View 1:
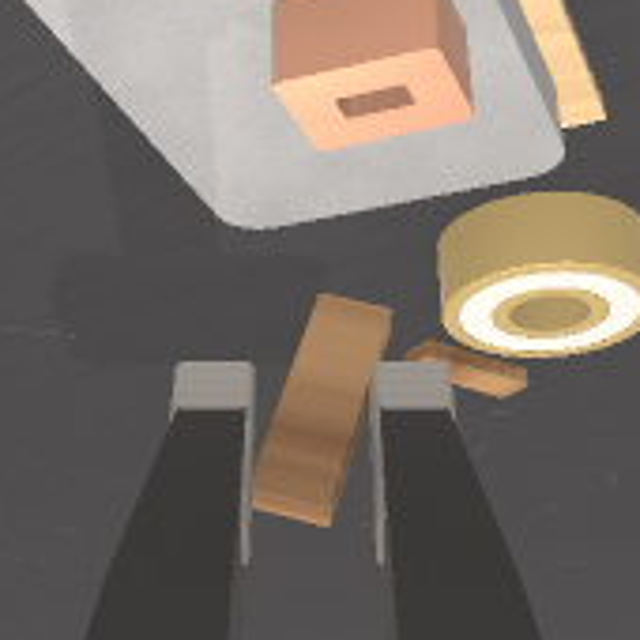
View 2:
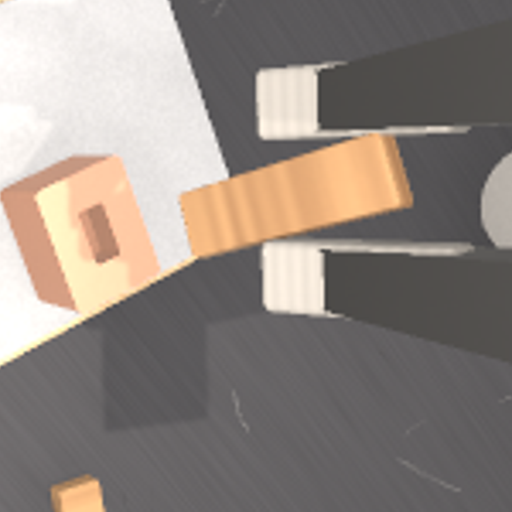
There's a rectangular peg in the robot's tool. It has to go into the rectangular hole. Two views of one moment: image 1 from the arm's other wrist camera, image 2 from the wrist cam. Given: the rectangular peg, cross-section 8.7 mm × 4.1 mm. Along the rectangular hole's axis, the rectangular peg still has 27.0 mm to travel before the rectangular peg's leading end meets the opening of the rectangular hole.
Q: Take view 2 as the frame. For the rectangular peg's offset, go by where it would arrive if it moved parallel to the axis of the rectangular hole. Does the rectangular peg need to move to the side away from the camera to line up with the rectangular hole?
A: Yes
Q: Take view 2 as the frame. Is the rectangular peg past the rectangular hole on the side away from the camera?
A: No
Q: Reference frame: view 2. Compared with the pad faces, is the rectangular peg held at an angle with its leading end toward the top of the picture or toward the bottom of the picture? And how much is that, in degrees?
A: down, 15°
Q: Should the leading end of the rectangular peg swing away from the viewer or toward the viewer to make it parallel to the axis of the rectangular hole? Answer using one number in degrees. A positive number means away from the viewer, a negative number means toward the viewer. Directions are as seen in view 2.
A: 15
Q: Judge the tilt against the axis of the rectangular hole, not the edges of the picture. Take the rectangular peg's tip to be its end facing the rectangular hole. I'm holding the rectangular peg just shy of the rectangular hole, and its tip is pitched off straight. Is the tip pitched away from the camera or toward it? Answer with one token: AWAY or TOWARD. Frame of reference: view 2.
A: TOWARD
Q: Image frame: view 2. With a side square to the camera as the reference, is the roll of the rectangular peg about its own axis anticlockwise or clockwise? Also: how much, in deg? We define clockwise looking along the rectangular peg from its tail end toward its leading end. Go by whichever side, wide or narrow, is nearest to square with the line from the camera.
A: clockwise, 8°
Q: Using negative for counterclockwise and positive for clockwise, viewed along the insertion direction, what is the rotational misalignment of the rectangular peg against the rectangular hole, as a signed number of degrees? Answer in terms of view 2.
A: +21°
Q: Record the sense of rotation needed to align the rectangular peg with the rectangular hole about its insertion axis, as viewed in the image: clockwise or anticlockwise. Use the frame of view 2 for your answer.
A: anticlockwise
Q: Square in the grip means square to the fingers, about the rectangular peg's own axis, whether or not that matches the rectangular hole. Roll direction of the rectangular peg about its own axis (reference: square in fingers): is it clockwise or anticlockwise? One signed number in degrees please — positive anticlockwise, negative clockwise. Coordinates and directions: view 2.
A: -2
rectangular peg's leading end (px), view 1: (355, 310)
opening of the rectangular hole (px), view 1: (375, 102)
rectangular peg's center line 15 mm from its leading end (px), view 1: (321, 410)
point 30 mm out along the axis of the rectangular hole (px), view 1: (385, 325)
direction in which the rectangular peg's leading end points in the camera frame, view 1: [0.26, -0.58, 0.77]
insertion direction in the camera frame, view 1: [-0.01, -0.82, 0.58]
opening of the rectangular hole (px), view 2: (99, 233)
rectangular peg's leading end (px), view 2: (192, 226)
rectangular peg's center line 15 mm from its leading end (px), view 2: (294, 197)
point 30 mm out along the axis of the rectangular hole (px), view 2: (223, 250)
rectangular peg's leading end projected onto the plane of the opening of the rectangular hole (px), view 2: (85, 215)
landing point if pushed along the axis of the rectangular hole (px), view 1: (349, 112)
